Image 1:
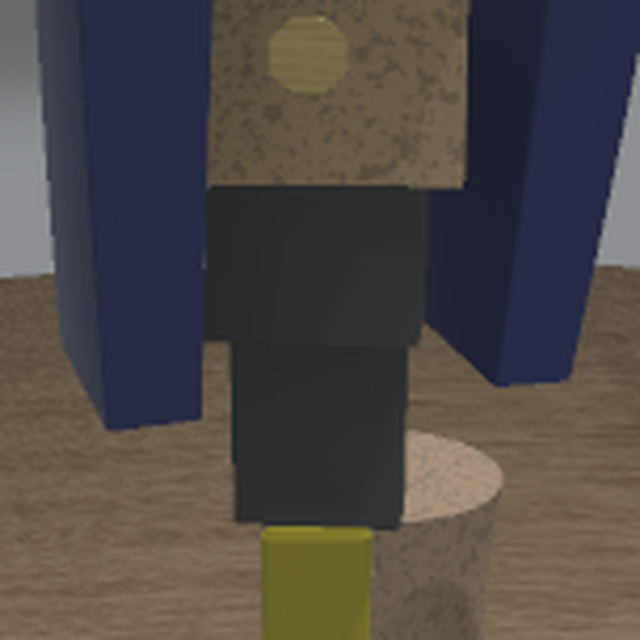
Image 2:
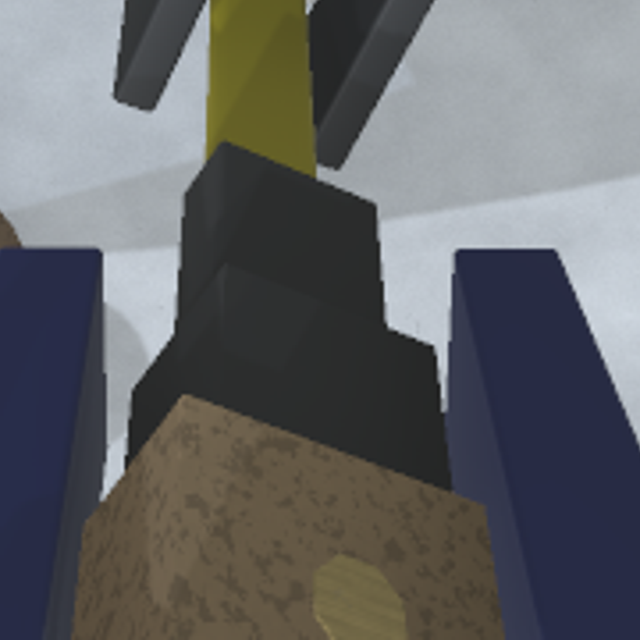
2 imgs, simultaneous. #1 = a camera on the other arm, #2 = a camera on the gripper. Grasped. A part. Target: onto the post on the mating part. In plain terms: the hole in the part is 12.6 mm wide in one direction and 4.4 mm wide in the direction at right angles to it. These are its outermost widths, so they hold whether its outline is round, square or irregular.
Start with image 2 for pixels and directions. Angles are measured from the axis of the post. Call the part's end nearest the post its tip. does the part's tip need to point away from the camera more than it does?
yes
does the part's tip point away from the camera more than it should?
no
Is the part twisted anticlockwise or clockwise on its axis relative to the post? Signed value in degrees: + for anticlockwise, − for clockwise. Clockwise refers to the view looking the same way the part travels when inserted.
-7
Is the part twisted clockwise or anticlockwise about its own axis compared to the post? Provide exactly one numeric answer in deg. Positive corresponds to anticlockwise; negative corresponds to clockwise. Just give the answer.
-7
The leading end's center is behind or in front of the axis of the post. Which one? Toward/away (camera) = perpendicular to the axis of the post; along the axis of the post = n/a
in front
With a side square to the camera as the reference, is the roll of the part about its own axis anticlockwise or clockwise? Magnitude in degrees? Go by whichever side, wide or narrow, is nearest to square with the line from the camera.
29° clockwise
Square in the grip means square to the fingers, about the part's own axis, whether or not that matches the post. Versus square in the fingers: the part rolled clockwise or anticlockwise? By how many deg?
28° clockwise
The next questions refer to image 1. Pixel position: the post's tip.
[316, 526]
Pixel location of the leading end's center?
[321, 514]
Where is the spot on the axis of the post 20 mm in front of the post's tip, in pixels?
[316, 340]
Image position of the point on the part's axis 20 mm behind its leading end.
[321, 316]
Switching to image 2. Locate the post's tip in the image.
[262, 215]
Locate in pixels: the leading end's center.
[280, 198]
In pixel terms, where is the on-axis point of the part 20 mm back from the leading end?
[281, 379]
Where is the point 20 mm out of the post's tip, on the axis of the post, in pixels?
[264, 383]
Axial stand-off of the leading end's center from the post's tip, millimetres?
3.7 mm
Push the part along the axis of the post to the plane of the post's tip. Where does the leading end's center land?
[279, 171]
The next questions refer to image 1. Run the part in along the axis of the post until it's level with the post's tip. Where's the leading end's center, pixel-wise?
[320, 548]
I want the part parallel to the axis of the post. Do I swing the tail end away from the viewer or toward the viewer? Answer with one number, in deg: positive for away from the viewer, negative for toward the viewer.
-2
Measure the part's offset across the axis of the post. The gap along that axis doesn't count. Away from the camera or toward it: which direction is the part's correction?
Away from the camera.
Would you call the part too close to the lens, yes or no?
Yes
